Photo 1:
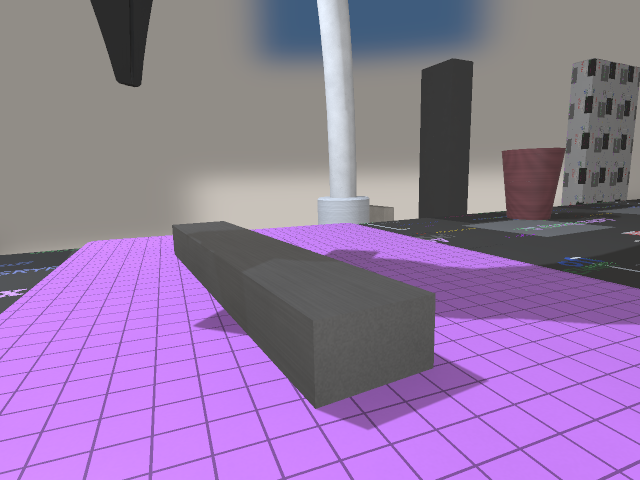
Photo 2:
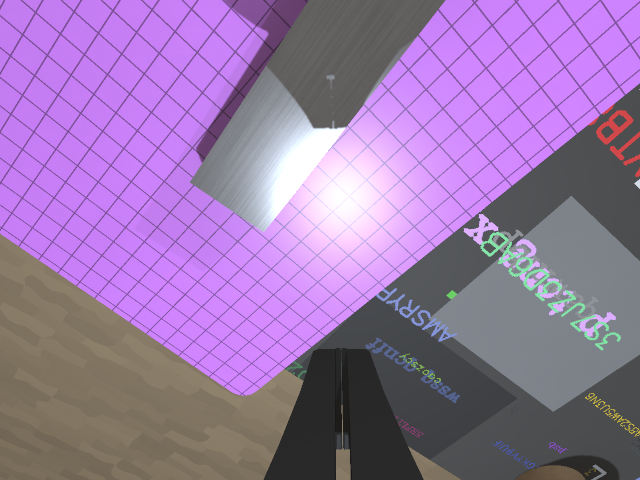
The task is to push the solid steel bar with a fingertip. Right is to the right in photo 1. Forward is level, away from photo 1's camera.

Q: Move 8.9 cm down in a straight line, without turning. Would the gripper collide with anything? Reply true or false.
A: false
